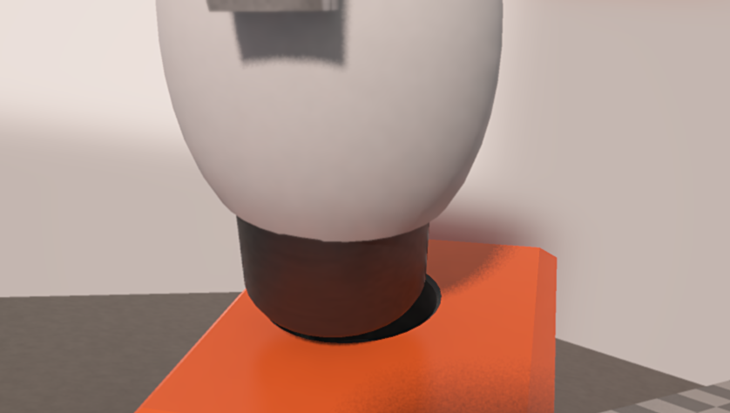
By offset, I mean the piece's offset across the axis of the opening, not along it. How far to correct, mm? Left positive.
-1.8 mm

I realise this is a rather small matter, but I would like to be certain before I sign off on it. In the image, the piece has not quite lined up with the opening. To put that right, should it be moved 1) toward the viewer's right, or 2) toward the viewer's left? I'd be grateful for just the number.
1

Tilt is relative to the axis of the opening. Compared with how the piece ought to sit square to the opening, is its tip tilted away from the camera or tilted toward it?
Away from the camera

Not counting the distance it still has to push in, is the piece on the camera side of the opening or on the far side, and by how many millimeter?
On the camera side, 4.2 mm.

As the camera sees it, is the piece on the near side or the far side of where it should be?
the near side

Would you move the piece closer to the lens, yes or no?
No
